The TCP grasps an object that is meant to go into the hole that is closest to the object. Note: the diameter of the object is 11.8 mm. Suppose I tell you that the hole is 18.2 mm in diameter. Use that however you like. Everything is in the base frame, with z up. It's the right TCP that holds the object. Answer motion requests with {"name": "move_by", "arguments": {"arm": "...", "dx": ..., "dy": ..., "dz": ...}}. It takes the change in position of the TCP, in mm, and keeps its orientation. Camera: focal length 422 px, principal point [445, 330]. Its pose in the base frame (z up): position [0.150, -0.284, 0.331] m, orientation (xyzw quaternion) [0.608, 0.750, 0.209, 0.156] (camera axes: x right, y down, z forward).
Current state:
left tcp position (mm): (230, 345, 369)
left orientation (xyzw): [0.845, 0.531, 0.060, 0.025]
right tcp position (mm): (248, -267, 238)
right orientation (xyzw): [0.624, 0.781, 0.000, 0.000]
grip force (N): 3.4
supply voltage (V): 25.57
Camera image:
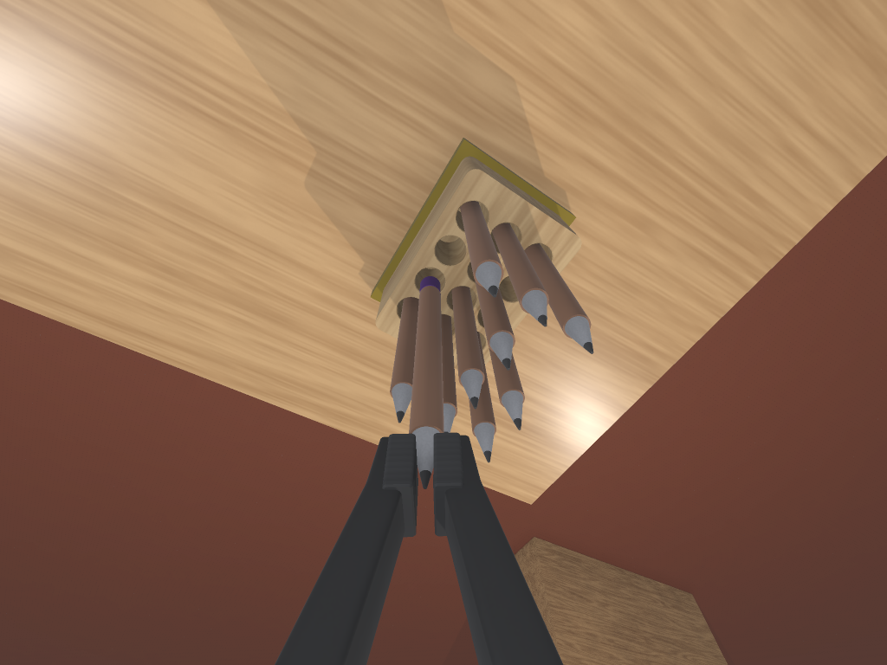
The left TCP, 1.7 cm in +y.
{"name": "move_by", "arguments": {"arm": "left", "dx": 0, "dy": 17, "dz": 0}}

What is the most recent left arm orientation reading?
[0.845, 0.531, 0.060, 0.025]

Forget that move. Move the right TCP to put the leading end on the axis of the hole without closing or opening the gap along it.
{"name": "move_by", "arguments": {"arm": "right", "dx": 1, "dy": 0, "dz": 0}}
